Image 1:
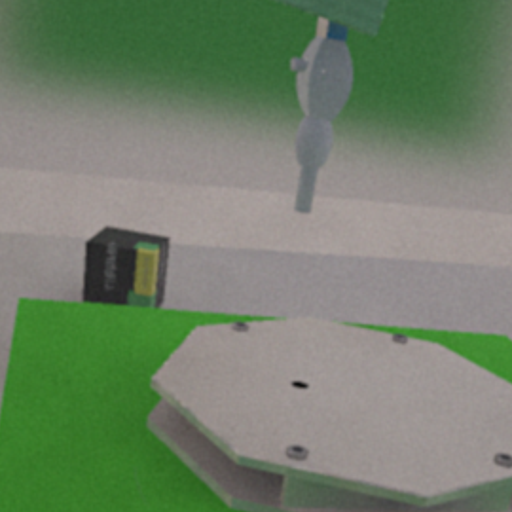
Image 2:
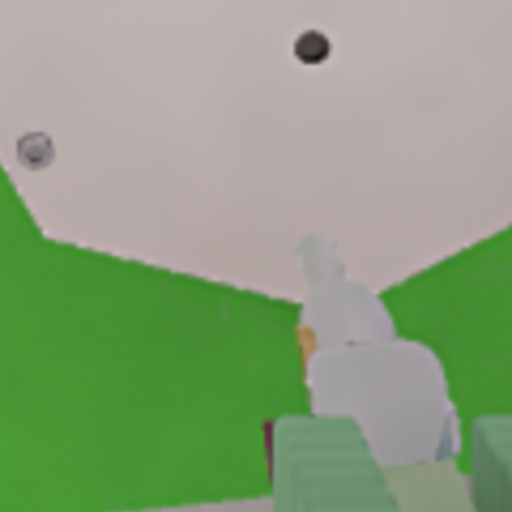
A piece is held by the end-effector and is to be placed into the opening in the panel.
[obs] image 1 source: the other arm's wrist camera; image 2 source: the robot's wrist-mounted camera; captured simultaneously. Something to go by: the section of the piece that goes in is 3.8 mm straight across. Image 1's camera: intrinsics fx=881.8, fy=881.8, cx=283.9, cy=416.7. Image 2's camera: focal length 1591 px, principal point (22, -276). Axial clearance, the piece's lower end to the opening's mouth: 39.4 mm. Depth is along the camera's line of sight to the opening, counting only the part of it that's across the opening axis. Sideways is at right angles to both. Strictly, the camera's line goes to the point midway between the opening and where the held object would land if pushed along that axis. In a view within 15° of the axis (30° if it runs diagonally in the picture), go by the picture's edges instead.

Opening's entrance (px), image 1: (299, 384)
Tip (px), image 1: (302, 211)
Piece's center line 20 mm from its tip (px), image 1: (317, 119)
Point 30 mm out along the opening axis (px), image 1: (321, 263)
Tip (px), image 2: (316, 250)
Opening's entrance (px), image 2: (312, 47)
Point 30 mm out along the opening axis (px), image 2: (364, 156)
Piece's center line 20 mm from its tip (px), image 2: (359, 367)
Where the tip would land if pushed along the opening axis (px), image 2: (257, 89)
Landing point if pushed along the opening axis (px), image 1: (276, 371)
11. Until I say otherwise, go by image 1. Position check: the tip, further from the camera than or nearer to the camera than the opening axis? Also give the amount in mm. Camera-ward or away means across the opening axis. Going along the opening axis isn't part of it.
5.5 mm further
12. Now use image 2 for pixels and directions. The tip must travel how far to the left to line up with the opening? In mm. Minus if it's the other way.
-8.0
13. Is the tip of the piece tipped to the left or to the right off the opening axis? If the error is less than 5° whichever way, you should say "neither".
neither
